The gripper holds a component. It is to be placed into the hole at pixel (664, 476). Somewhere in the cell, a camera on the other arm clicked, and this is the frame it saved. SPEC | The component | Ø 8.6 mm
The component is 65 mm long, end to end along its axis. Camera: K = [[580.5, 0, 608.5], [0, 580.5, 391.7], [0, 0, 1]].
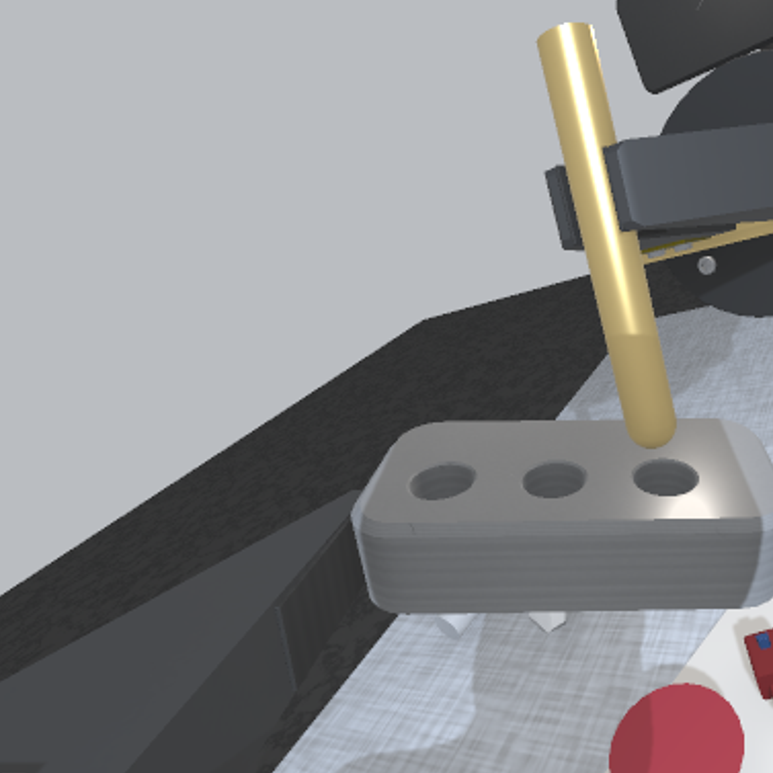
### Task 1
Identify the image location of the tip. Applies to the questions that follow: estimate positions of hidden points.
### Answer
(656, 446)
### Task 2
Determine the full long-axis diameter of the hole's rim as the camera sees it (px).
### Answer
63
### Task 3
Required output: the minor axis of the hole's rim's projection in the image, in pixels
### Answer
35
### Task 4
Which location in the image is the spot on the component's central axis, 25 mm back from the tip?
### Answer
(623, 301)
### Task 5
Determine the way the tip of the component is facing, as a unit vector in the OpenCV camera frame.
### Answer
[0.23, 0.96, 0.19]
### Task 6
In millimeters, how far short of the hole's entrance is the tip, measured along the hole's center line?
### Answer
1.9 mm
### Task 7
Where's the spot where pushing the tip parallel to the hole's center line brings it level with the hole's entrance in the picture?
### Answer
(656, 456)
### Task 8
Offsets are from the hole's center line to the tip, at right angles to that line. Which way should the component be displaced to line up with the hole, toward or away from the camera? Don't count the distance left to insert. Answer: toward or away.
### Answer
toward
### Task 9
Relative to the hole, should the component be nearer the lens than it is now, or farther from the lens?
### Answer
Nearer
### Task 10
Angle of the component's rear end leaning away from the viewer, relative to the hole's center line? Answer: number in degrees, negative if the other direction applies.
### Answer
12
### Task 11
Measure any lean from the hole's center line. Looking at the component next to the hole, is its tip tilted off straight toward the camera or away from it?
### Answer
Its tip is tilted off toward the camera.
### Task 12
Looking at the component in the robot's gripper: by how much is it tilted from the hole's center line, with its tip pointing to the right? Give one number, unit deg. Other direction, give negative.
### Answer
14
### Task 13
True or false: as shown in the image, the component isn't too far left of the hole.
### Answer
False
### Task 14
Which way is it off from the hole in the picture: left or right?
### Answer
Left
